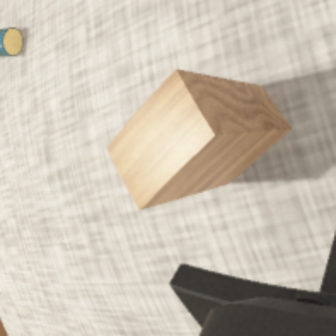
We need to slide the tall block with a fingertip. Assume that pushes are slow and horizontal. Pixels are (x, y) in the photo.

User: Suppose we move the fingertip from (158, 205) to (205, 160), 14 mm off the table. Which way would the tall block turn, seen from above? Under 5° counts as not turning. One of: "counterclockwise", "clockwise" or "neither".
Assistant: neither
